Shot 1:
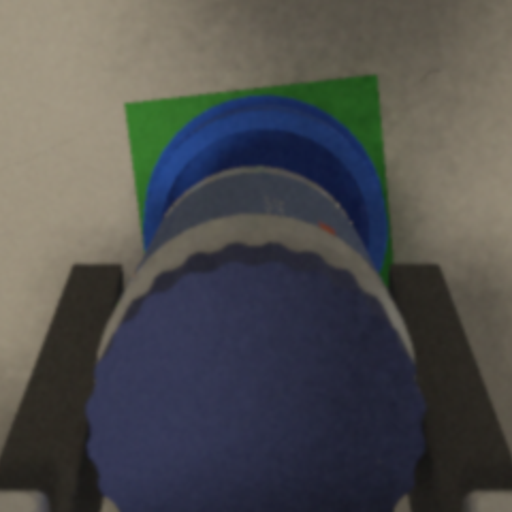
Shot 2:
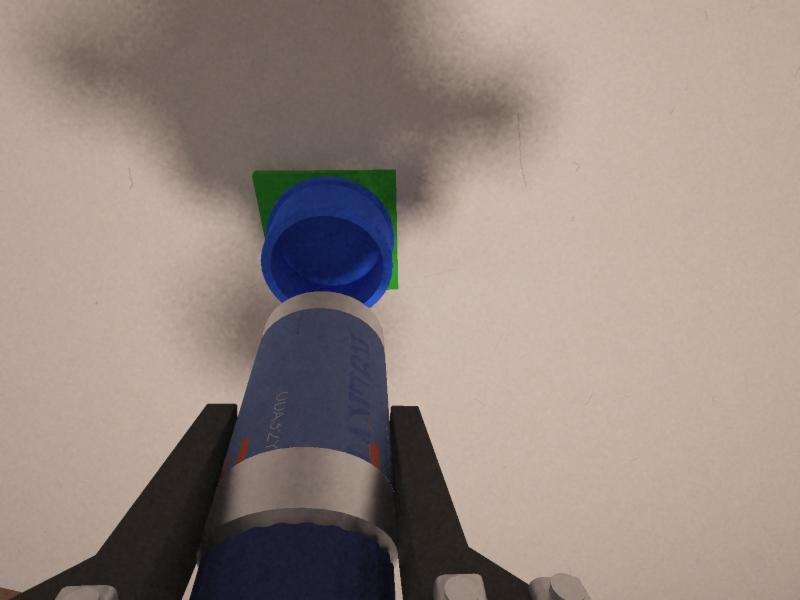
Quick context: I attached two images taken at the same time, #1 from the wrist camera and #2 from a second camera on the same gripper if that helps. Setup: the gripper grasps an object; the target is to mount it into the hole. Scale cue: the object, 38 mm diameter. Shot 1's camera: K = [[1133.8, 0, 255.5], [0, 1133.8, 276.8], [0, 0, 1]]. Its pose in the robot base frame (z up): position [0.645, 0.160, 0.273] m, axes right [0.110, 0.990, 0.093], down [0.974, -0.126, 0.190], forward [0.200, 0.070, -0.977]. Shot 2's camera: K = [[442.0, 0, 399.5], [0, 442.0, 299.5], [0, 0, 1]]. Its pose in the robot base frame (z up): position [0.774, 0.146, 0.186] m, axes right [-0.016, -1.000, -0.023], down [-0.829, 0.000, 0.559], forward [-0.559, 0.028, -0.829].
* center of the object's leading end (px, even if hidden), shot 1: (256, 271)
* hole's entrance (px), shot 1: (264, 233)
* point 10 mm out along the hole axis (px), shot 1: (265, 241)
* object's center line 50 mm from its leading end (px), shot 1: (256, 344)
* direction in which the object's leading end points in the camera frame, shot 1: [0.00, -0.20, 0.98]
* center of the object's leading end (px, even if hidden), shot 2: (325, 337)
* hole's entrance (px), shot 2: (327, 268)
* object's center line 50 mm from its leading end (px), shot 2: (310, 472)
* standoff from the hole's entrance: 44.1 mm
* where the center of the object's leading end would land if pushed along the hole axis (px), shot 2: (332, 269)
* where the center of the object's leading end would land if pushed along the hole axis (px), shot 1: (256, 231)
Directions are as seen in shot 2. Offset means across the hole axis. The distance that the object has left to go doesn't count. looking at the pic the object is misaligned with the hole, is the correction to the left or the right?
to the left
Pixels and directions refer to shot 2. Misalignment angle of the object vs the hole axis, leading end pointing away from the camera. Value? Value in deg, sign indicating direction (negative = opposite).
0
